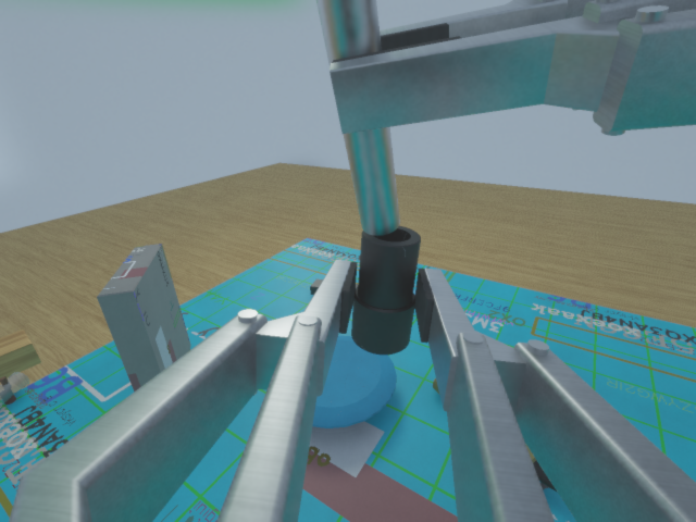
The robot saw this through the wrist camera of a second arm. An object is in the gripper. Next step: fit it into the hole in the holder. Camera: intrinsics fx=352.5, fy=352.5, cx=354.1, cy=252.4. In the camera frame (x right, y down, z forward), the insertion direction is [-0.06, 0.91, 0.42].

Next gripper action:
Tilt the object's tail end 11 degrees to the right and 19 degrees further from the camera, pivoting on its tip. Move the object 4.4 mm to the right. Then push it straight in.
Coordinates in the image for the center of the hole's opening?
(391, 234)
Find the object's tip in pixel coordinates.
(380, 223)
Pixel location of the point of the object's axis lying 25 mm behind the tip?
(371, 163)
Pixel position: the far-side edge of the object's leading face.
(380, 211)
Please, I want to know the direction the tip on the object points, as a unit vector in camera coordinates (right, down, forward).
[0.17, 0.73, 0.66]
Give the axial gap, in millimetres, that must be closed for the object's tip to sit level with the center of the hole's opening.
4.2 mm
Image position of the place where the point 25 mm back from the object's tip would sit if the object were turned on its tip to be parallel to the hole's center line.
(387, 155)
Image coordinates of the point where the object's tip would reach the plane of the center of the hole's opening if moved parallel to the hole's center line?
(379, 233)
